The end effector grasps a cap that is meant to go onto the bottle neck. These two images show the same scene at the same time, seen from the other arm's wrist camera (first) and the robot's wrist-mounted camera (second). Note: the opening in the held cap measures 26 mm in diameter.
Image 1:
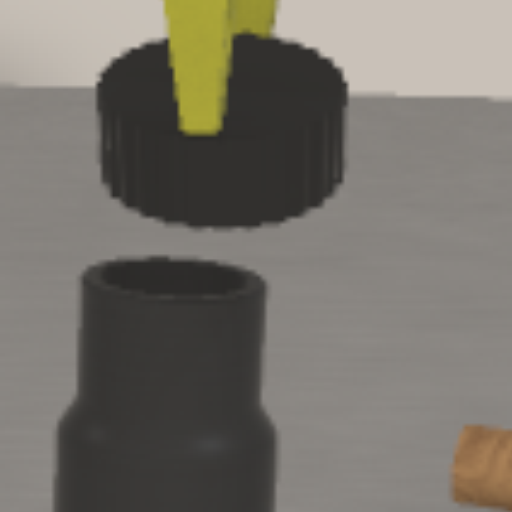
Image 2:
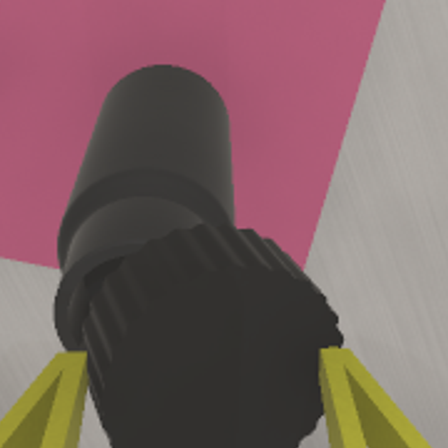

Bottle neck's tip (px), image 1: [174, 277]
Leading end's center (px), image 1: [222, 169]
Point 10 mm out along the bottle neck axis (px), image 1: [177, 204]
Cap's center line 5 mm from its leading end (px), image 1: [222, 134]
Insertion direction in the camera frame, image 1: [-0.06, 0.95, 0.30]
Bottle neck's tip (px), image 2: [138, 316]
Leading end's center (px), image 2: [198, 331]
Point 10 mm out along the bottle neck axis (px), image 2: [133, 353]
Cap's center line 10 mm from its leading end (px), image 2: [222, 372]
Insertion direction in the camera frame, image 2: [-0.07, -0.35, 0.94]
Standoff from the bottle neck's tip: 16.8 mm
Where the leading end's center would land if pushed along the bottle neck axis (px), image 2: [199, 271]
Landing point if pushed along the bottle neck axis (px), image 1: [216, 297]

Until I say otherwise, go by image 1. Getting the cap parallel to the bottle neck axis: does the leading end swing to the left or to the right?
Left

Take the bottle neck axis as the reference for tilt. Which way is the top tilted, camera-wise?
Toward the camera.

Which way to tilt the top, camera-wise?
Away from the camera.

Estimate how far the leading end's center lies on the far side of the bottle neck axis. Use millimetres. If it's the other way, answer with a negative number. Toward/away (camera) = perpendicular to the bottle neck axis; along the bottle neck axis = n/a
-10.3

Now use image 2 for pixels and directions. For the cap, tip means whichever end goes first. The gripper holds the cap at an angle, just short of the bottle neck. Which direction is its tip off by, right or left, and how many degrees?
Left, 18 degrees

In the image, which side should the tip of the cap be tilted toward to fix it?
Right
